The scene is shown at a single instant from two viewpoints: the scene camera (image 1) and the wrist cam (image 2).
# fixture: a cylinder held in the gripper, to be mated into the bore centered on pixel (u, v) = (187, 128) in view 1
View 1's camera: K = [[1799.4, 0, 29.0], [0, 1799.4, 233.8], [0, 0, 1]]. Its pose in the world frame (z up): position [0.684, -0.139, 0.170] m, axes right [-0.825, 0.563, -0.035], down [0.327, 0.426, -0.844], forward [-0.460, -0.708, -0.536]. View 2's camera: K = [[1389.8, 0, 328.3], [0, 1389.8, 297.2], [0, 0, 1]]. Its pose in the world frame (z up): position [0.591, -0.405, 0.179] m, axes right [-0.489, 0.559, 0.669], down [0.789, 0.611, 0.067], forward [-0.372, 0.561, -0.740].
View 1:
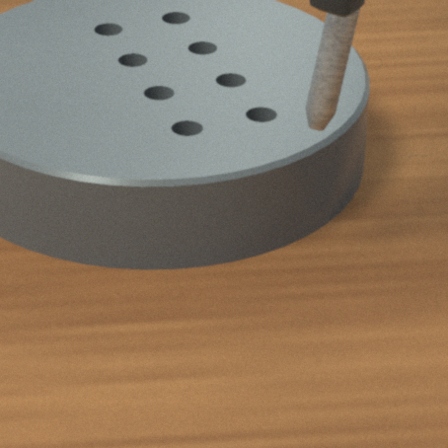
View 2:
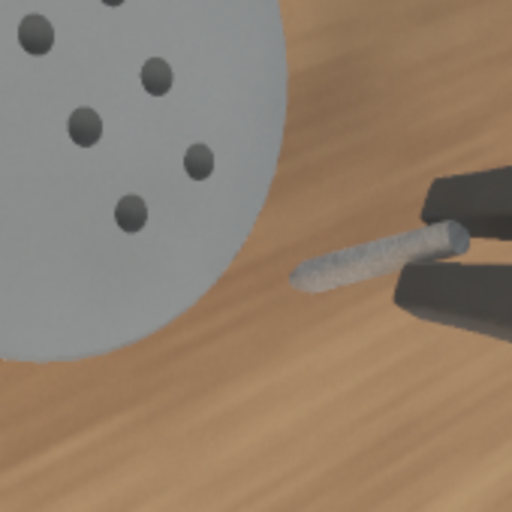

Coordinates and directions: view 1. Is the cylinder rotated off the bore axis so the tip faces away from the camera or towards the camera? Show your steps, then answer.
If it were straight, the cylinder would be seen about 61° from end-on
It's seen about 75° from end-on
Its back end leans 75 - 61 = 14° away from the camera, so its tip points towards the camera
Answer: towards

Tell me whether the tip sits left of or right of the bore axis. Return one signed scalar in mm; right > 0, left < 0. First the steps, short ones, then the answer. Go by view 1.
Tip at (316, 127), bore at (187, 128)
Gap along the axis ≈ 7.1 mm
Pushed straight in, it lands at (313, 170)
Its miss has a component of 128.0 px right
Scale that way ≈ 6.67 px/mm
Offset = 128.0 / 6.67 = 19.2 mm
Answer: 19.2

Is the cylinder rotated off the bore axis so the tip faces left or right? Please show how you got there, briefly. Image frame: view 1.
Tip at (316, 127)
10 mm back along its center line: (331, 62)
If it were straight, that would be at (319, 66)
The difference has a component of 12.1 px right
At about 7.07 px/mm, that's 12.1 / 7.07 = 1.7 mm
Its back end leans asin(1.7 / 10) = 10° that way, so its tip points left
Answer: left

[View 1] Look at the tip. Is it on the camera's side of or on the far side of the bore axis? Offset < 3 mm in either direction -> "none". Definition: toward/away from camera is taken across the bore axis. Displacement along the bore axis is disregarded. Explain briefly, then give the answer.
View 1: tip at (316, 127), bore at (187, 128)
View 2: tip at (294, 280), bore at (131, 213)
Let g be the gap along the axis, d the offset away from view 1's camera, and s the offset to the right in view 1
s ≈ 19.2 mm
In view 1 it looks 0.2 mm out along the axis: 0.87 g + 0.49 d - 0.02 s = 0.2
In view 2 it looks 7.9 mm across the axis (down is positive): -0.98 d - 0.18 s = 7.9
Solving: g = 7.2 mm, d = -11.6 mm
Answer: camera's side

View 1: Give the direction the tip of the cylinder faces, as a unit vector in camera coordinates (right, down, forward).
[-0.16, 0.92, 0.35]

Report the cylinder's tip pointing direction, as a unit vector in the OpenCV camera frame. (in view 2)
[-0.75, 0.19, 0.64]

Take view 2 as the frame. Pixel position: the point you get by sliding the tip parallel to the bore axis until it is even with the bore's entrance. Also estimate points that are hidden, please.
(260, 277)

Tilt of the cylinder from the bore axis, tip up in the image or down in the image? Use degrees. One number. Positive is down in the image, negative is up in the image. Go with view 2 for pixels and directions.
15

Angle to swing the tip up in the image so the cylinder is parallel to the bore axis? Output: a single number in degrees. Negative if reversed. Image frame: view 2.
15
